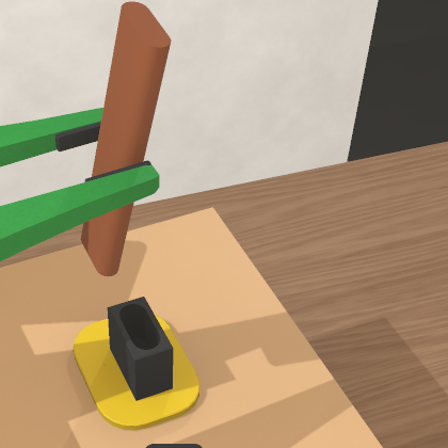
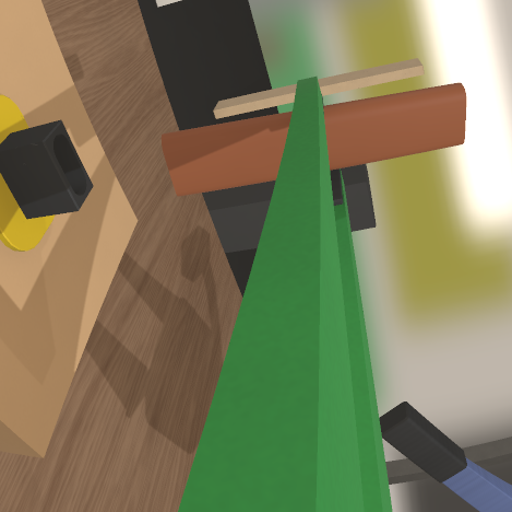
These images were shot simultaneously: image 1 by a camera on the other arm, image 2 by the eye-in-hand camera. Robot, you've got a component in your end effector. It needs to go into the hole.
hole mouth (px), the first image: (139, 326)
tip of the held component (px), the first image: (99, 253)
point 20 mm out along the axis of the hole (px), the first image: (138, 275)
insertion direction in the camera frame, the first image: [0.02, 0.69, 0.72]
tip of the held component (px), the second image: (170, 165)
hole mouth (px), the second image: (70, 165)
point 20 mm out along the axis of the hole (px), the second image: (136, 151)
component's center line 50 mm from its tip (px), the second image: (395, 126)
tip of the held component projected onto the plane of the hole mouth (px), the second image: (54, 188)
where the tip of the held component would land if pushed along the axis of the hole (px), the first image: (104, 337)
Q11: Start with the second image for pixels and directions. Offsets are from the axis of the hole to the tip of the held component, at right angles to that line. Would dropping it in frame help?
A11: No
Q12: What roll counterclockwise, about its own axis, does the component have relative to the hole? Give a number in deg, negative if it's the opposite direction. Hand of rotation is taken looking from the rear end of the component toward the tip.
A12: 3
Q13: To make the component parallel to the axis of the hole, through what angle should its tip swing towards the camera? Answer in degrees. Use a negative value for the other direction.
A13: -11
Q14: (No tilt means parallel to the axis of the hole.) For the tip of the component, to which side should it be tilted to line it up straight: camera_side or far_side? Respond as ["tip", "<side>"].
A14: ["tip", "far_side"]
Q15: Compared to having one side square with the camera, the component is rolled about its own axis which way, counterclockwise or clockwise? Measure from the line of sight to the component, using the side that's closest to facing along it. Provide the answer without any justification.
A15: counterclockwise
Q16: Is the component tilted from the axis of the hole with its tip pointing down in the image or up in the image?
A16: up
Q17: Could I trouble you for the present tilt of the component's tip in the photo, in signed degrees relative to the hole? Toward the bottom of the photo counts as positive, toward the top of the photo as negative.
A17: -2°
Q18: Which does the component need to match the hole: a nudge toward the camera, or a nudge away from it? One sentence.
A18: It needs a nudge away from the camera.
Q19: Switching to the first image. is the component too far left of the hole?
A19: yes
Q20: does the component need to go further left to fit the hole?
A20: no
